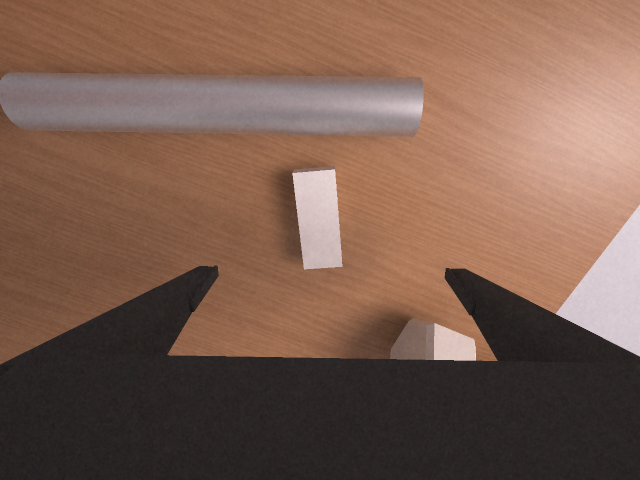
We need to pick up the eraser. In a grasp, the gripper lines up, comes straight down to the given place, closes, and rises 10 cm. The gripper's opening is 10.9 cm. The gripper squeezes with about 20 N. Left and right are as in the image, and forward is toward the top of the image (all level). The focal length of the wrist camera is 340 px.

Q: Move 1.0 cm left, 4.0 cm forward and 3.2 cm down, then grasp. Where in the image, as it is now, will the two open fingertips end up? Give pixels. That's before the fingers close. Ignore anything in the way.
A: [210, 175] and [417, 175]

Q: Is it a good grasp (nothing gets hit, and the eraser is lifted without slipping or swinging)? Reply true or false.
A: true

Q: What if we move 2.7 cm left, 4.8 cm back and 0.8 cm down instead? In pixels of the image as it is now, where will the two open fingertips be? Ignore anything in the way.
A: [184, 340] and [379, 343]

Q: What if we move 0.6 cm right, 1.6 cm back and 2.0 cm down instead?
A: [243, 281] and [440, 283]

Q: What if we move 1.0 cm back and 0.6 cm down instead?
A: [224, 282] and [438, 285]

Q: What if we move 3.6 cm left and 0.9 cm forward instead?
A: [141, 252] and [369, 253]

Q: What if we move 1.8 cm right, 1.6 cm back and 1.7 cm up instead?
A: [248, 319] and [492, 322]
